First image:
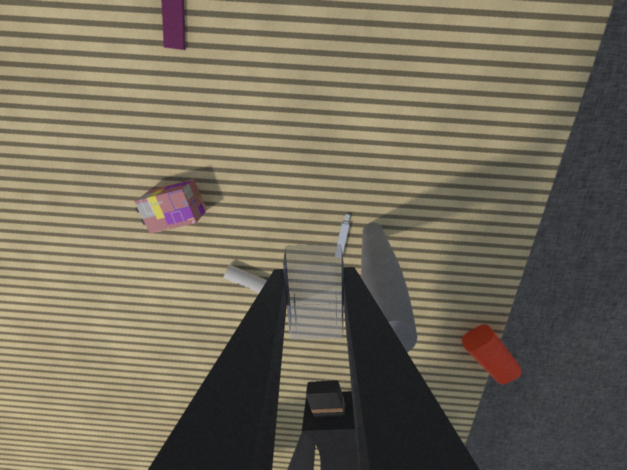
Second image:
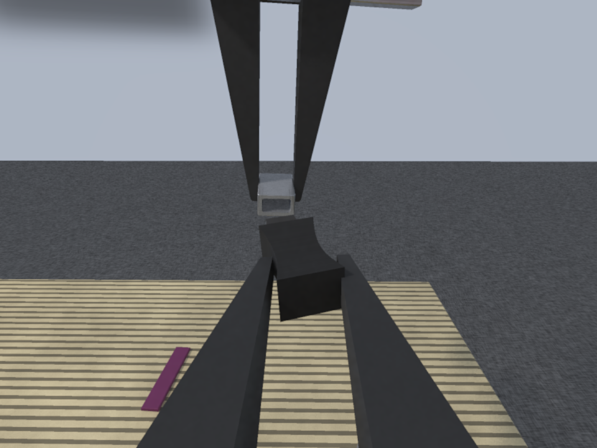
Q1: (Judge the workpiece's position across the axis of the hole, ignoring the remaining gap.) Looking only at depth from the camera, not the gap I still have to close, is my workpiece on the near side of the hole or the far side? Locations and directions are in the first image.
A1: It's on the near side.
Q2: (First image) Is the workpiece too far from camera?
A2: No
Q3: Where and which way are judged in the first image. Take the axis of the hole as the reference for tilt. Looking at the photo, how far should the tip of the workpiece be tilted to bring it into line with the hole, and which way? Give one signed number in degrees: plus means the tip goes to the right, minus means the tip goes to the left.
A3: 10°
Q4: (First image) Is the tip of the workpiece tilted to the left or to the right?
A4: The tip is tilted to the left.
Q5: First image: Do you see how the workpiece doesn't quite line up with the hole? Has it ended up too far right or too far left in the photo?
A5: It's ended up too far right.
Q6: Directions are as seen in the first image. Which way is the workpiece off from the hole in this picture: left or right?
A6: right
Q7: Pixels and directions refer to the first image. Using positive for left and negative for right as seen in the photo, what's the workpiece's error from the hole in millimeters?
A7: -1.0 mm
